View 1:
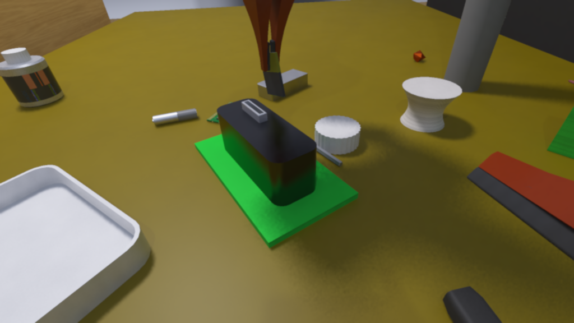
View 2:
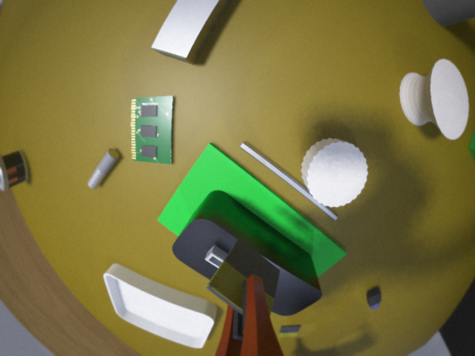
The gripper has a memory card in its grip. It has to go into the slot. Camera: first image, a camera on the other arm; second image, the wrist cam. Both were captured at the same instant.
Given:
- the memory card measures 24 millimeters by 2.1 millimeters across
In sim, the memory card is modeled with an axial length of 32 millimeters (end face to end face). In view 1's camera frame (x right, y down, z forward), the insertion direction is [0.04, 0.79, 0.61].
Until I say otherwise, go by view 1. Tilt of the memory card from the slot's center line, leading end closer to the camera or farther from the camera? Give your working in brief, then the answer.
Leading end at (276, 95)
20 mm back along its center line: (270, 69)
If it were straight, that would be at (274, 70)
The difference has a component of 1.7 px farther from the camera
At about 0.46 px/mm, that's 1.7 / 0.46 = 3.7 mm
Its rear end leans asin(3.7 / 20) = 11° that way, so its leading end points closer to the camera
Answer: Closer
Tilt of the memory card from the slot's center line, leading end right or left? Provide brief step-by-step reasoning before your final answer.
Leading end at (276, 95)
20 mm back along its center line: (270, 69)
If it were straight, that would be at (274, 70)
The difference has a component of 3.4 px left
At about 1.34 px/mm, that's 3.4 / 1.34 = 2.5 mm
Its rear end leans asin(2.5 / 20) = 7° that way, so its leading end points right
Answer: Right
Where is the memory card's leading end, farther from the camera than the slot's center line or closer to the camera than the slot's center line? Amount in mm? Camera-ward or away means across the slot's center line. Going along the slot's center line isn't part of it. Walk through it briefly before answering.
View 1: leading end at (276, 95), slot at (253, 107)
View 2: leading end at (259, 255), slot at (231, 271)
Let g be the gap along the axis, d the offset away from view 1's camera, and s the offset to the right in view 1
s ≈ 18.5 mm
In view 1 it looks 7.2 mm out along the axis: 0.9 g + 0.43 d - 0.02 s = 7.2
In view 2 it looks -8.9 mm out along the axis: 0.73 g - 0.57 d - 0.37 s = -8.9
Solving: g = 4.1 mm, d = 8.9 mm
Answer: Farther, 8.9 mm
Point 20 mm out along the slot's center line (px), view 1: (250, 81)
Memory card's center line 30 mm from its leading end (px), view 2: (238, 304)
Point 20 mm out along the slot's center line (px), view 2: (225, 302)
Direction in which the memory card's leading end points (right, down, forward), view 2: [0.30, -0.19, 0.94]
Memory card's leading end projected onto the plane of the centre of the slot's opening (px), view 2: (259, 249)
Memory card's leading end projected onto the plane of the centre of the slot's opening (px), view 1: (276, 100)
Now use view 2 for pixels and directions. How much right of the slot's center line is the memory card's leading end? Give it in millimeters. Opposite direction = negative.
12.1
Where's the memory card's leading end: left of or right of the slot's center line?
Right
